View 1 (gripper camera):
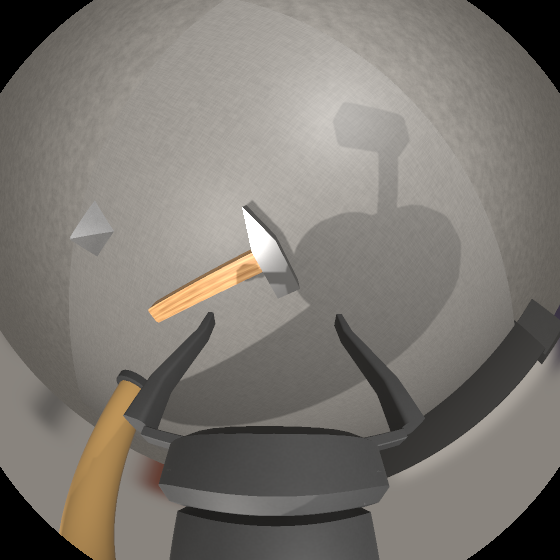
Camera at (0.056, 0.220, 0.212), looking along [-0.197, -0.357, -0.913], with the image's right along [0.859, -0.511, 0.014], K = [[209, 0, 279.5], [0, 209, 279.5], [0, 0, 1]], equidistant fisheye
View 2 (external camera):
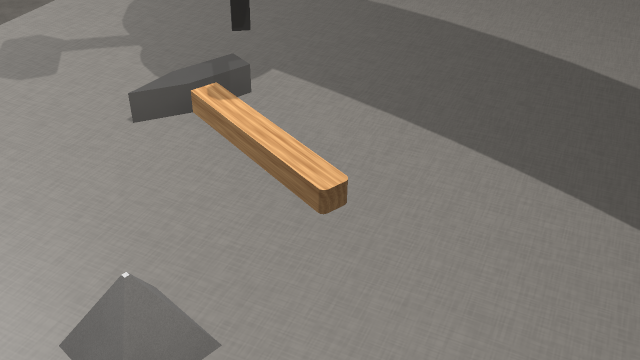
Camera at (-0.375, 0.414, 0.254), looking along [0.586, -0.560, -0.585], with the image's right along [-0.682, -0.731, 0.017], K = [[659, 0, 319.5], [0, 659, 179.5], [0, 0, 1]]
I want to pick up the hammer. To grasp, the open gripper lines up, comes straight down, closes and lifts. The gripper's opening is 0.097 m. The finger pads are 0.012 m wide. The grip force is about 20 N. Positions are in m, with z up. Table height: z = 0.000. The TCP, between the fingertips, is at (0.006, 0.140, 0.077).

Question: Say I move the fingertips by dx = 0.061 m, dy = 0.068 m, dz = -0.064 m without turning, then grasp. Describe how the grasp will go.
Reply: The fingers miss it, and close on air.

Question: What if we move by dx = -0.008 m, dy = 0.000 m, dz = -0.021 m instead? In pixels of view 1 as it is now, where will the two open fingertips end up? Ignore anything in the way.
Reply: (214, 309) and (322, 310)

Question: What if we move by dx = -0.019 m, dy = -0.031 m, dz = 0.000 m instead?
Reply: (220, 351) and (328, 352)

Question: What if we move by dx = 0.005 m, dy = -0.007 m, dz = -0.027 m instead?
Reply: (230, 305) and (335, 306)

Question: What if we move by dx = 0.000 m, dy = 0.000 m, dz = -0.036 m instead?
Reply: (224, 297) and (326, 298)

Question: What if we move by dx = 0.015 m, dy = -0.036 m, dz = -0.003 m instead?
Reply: (255, 339) and (363, 337)

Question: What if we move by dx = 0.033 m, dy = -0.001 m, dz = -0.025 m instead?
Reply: (251, 287) and (360, 288)

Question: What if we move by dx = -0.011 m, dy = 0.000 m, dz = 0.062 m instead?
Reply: (179, 381) and (341, 386)
